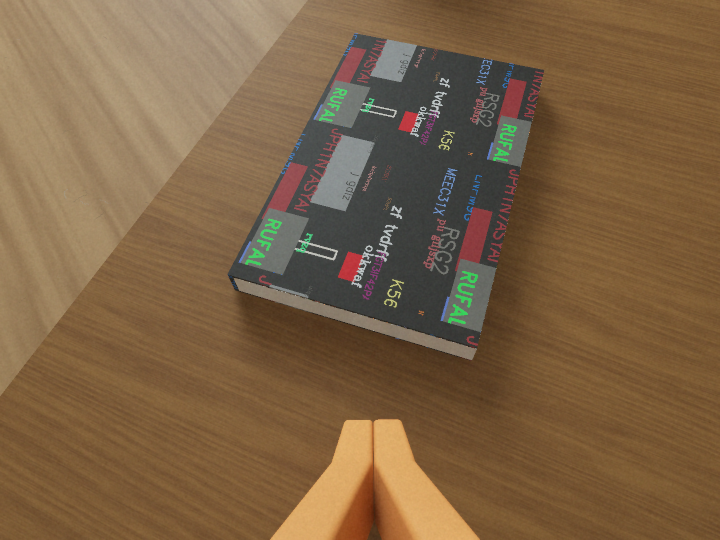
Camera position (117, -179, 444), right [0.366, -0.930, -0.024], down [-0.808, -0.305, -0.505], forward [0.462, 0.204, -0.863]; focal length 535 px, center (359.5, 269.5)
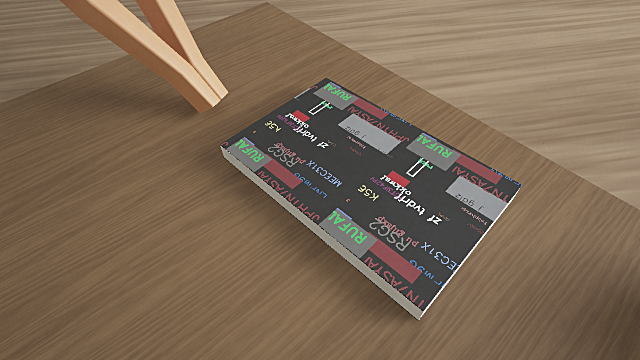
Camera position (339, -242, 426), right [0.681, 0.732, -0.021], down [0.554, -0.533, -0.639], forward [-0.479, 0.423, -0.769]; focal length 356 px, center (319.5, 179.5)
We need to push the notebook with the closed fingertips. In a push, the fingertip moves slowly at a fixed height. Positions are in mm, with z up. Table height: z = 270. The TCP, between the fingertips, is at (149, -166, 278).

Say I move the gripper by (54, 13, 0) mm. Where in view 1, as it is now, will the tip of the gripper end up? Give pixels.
(393, 288)

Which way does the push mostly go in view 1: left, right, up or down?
up

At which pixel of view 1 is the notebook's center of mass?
(403, 170)

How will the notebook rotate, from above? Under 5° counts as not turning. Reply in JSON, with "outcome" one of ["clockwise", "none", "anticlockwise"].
{"outcome": "none"}

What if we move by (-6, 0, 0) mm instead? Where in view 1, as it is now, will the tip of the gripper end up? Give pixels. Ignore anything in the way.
(366, 468)

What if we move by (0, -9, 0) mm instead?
(401, 459)

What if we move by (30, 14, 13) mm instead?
(366, 330)
